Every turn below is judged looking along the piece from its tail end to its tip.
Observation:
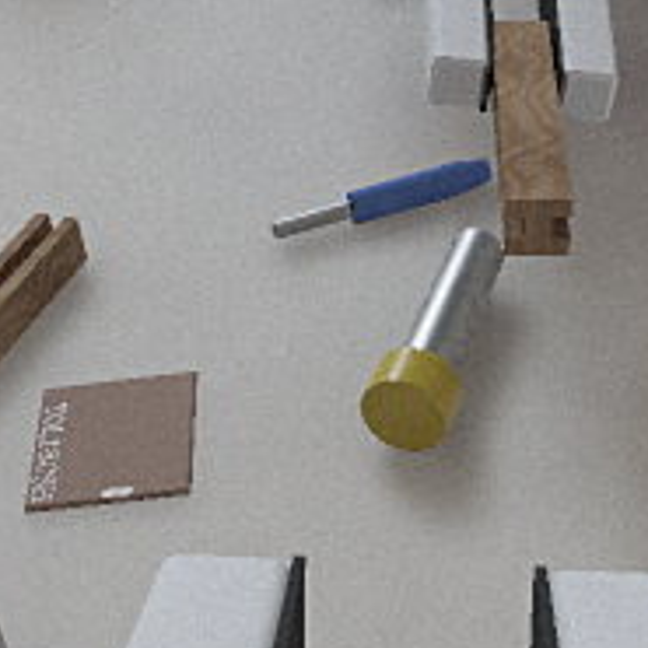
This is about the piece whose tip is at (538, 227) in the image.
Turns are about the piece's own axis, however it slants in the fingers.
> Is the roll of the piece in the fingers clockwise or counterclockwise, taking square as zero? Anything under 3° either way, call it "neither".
clockwise
